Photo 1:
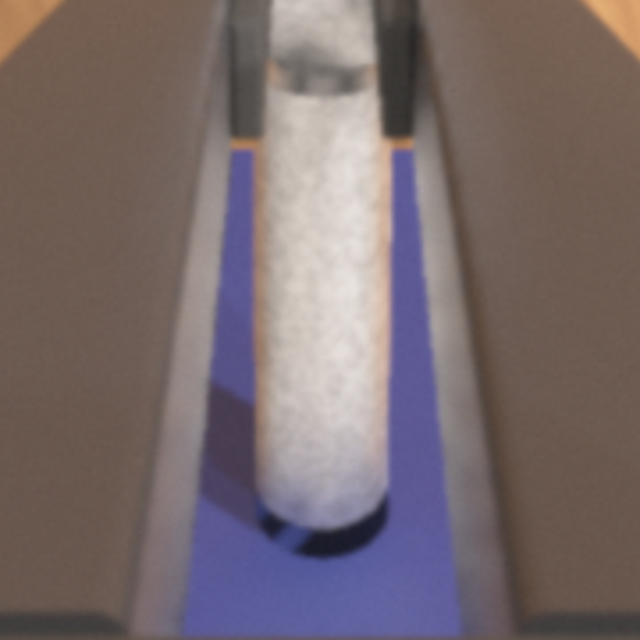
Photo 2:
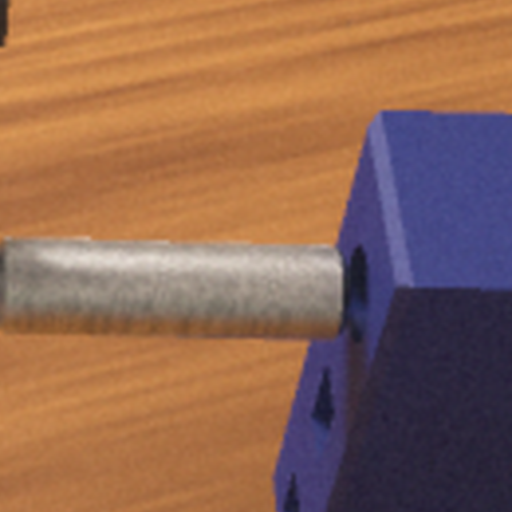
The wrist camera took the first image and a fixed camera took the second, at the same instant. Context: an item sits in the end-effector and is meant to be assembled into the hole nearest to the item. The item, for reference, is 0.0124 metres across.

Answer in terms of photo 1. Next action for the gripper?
It's lined up and straight, so push it straight in.
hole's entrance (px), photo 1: (322, 506)
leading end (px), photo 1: (321, 488)
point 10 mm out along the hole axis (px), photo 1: (322, 414)
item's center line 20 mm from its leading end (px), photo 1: (322, 300)
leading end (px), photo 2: (341, 293)
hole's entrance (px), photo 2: (357, 294)
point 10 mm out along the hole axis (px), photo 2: (281, 292)
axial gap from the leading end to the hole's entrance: 2.1 mm
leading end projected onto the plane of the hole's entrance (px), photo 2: (358, 293)
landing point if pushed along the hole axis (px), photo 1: (321, 507)
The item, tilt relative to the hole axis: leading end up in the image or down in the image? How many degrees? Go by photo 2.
0.1 degrees down
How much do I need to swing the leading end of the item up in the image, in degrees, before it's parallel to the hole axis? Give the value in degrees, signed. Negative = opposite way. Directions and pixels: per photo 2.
0.1
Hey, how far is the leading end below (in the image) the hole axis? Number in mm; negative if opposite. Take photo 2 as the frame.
0.0
